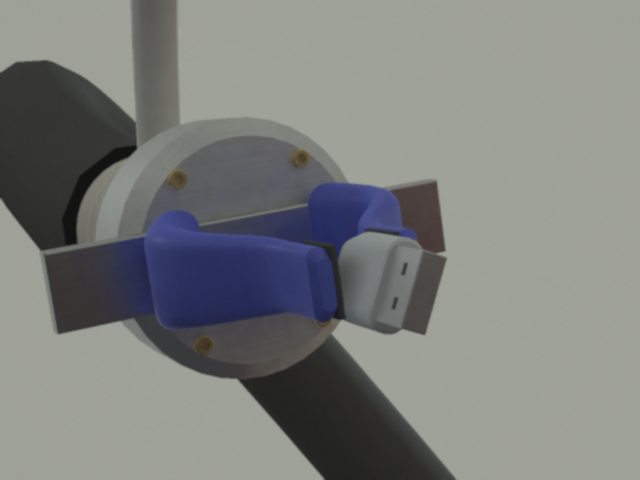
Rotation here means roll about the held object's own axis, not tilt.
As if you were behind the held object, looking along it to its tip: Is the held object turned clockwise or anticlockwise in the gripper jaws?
anticlockwise
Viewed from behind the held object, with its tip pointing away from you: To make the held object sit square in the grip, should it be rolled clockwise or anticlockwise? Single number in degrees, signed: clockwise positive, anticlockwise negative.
+26
